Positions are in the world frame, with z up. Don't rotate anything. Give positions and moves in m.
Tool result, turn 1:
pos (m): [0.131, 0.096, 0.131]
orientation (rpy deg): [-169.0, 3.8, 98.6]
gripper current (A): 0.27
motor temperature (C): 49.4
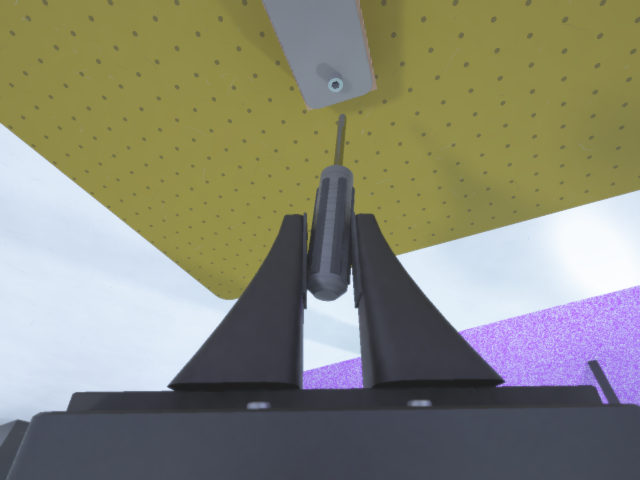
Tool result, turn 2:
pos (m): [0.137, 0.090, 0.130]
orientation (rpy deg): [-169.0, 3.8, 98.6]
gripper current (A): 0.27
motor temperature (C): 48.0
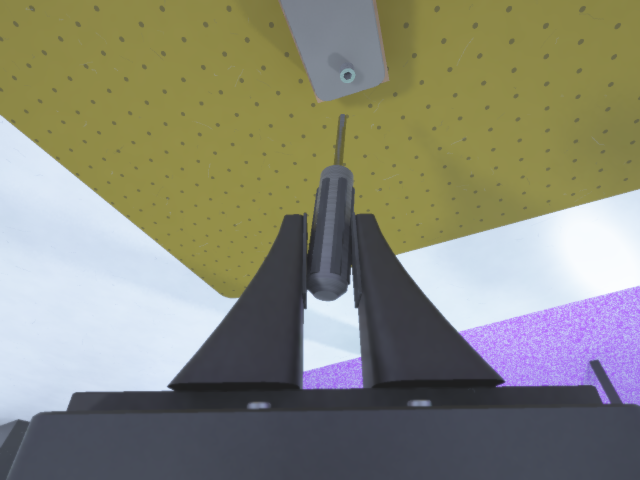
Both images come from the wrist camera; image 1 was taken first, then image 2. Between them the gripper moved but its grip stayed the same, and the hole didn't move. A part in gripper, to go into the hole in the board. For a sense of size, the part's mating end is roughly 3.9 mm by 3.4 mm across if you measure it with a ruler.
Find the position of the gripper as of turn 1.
[0.131, 0.096, 0.131]
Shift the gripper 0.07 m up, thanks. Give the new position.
[0.137, 0.090, 0.200]
